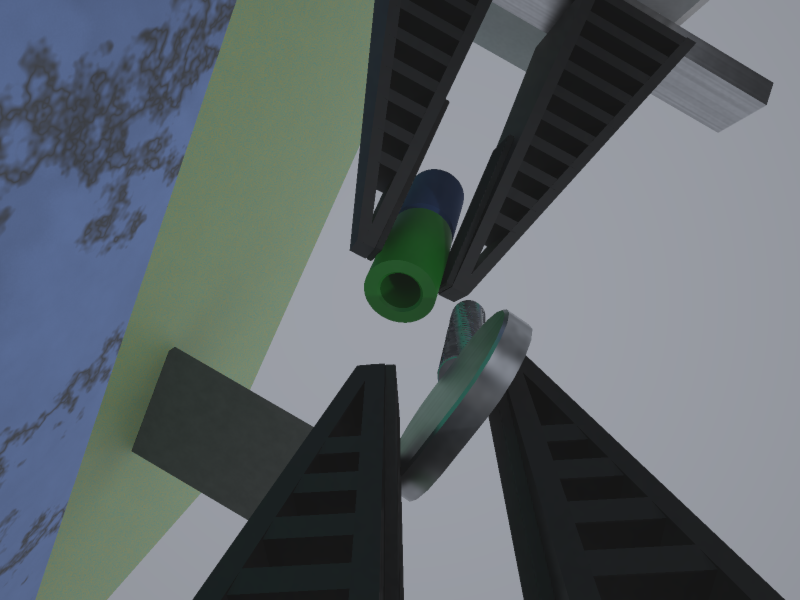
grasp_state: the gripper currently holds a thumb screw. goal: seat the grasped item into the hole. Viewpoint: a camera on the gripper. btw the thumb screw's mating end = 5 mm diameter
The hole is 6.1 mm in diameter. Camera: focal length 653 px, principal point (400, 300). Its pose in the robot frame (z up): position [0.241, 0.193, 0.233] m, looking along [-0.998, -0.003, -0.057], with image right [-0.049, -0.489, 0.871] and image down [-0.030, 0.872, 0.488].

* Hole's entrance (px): (399, 292)
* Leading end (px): (468, 315)
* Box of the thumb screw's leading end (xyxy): [451, 299, 485, 331]
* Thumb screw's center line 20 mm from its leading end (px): (460, 364)
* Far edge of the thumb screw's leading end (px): (463, 330)
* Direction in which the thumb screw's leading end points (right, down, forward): [0.14, -0.26, 0.95]
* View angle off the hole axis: 34°
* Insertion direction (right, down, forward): [0.20, -0.54, 0.82]
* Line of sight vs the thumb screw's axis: 17°

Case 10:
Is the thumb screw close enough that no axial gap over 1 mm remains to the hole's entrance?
Yes
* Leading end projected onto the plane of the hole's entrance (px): (469, 312)
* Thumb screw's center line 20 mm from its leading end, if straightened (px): (450, 407)

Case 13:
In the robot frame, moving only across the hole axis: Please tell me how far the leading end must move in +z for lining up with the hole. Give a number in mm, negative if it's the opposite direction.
-10.3

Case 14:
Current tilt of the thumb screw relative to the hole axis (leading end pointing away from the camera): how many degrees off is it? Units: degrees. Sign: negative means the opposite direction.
18

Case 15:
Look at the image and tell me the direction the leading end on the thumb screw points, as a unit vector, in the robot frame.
[-0.95, -0.30, -0.06]

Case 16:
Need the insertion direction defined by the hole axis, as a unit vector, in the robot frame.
[-0.81, -0.57, -0.14]

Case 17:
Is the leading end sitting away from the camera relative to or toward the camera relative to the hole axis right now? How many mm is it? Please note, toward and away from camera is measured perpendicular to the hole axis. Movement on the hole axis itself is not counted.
Away, 0.1 mm

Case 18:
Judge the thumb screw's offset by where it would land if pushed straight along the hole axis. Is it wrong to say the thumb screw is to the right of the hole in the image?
No

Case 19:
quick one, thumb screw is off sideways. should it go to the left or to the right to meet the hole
to the left
